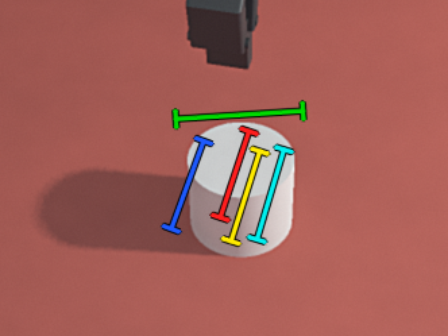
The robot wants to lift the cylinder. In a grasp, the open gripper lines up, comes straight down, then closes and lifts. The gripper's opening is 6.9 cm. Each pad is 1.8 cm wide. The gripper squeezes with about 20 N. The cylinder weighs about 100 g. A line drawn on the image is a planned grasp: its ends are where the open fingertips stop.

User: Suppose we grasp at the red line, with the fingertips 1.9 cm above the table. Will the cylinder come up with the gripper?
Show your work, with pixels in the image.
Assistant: Open fingertips: [220, 217] and [249, 131]
Way in: a finger hits the cylinder at [236, 185].
Answer: No.
